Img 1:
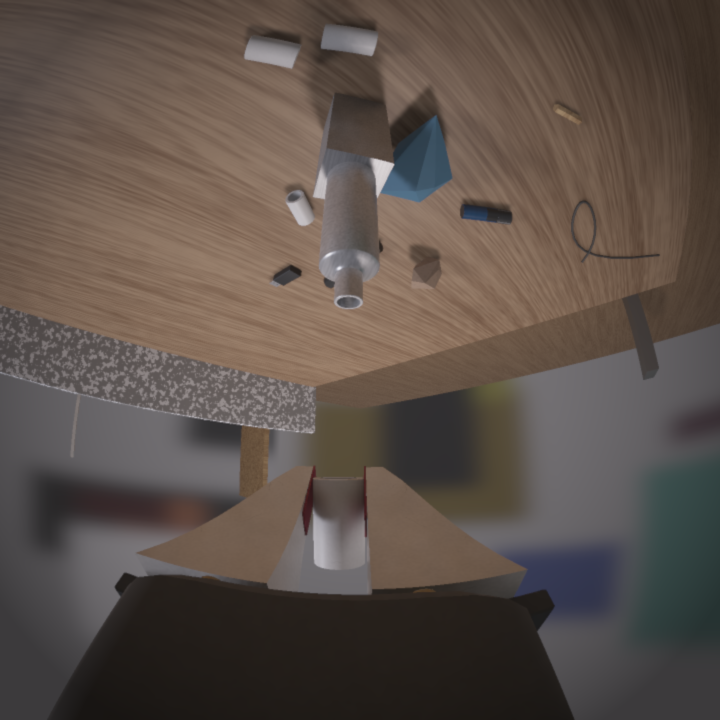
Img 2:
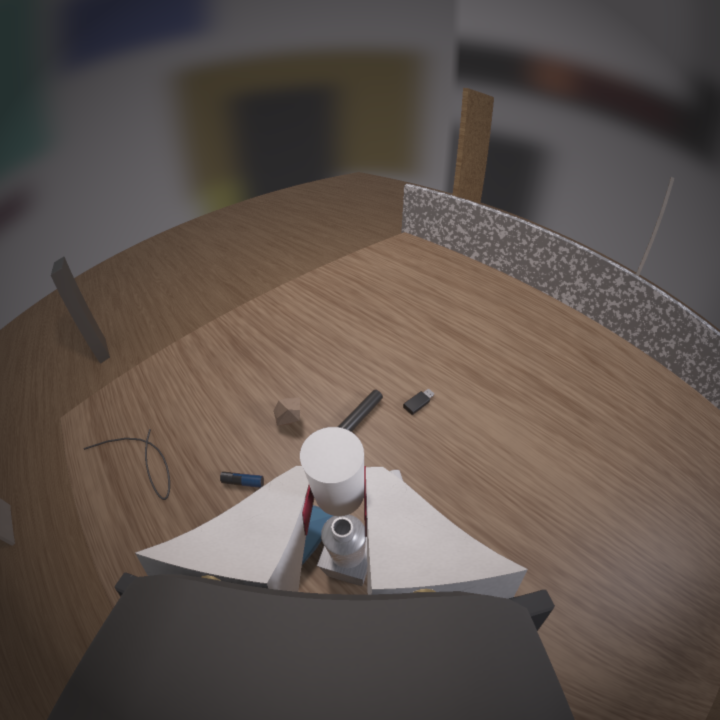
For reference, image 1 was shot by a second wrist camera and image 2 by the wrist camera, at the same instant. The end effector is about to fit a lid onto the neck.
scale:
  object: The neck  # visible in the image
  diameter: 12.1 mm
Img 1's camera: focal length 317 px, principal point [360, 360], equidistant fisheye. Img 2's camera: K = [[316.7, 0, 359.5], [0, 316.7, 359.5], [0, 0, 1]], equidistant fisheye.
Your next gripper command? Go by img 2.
Move the lid 2.6 mm to the left and 6.1 mm toward the top of the picture. Then guide it straight on.
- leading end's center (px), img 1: [338, 478]
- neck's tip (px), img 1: [348, 302]
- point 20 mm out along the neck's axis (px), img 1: [347, 347]
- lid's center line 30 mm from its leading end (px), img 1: [339, 561]
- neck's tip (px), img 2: [342, 526]
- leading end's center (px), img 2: [339, 493]
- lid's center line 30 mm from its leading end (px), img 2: [331, 454]
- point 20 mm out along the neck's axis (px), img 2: [340, 516]
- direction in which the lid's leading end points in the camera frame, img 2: [0.01, 0.71, 0.71]
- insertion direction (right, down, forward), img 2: [0.00, 0.71, 0.71]
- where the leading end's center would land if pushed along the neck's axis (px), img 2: [346, 537]
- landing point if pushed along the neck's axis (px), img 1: [341, 295]
